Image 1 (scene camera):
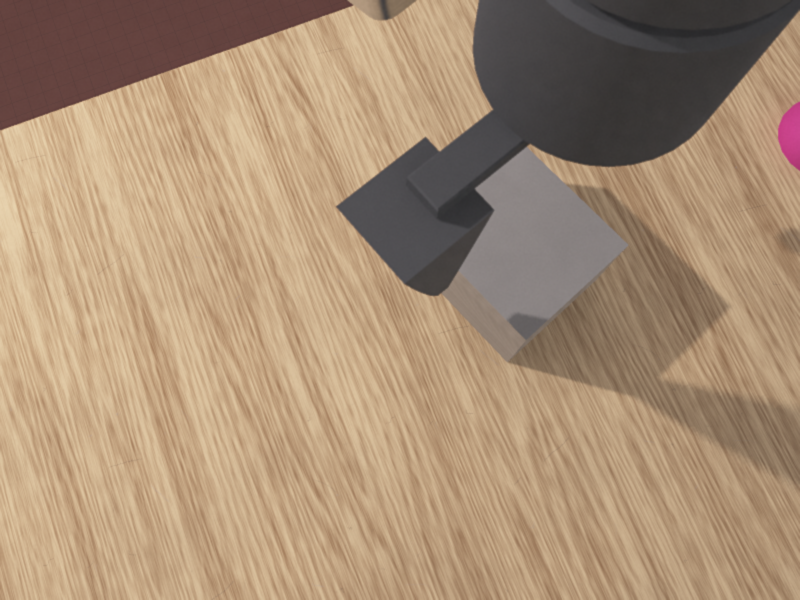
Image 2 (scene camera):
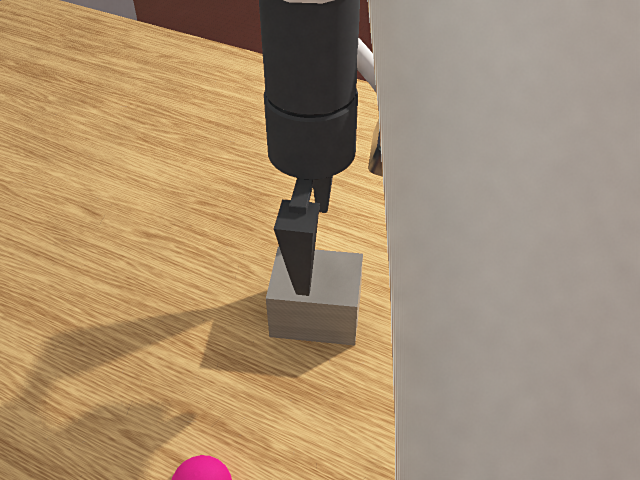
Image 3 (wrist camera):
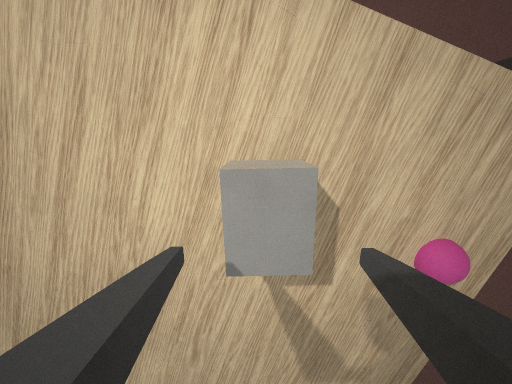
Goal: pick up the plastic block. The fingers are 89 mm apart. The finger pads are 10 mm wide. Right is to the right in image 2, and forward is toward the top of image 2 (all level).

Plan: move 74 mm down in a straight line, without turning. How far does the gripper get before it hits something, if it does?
All the way
